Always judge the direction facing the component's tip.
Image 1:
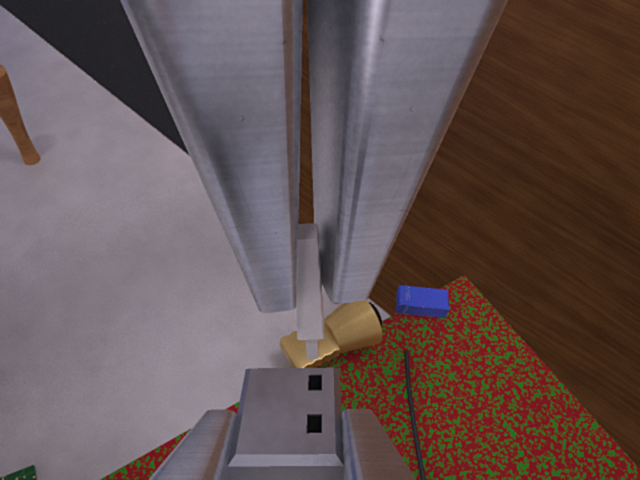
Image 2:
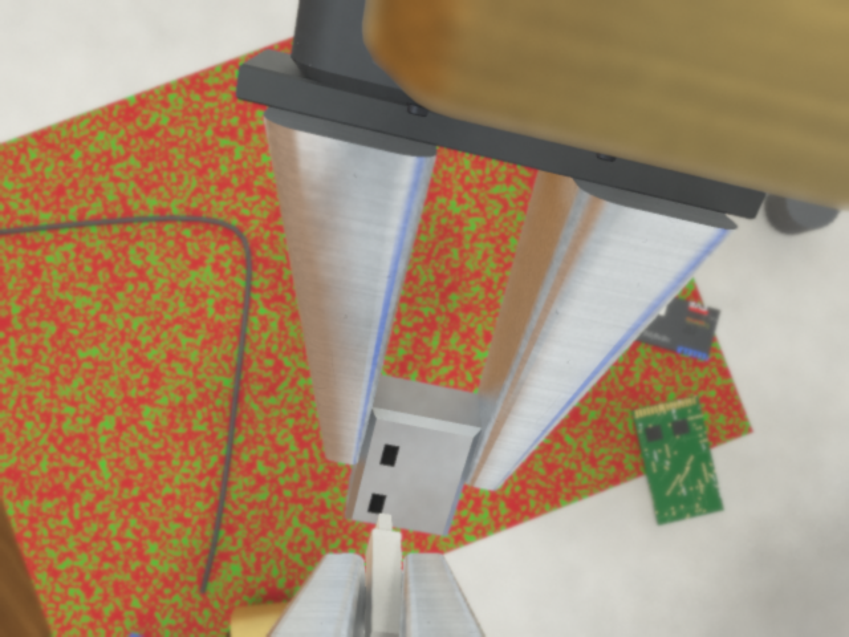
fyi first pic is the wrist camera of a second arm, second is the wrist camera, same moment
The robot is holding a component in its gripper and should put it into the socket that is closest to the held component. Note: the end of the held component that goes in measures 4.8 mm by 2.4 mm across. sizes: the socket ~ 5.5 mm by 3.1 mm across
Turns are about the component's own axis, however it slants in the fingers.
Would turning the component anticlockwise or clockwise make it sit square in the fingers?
Clockwise

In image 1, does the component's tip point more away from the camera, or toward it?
Away
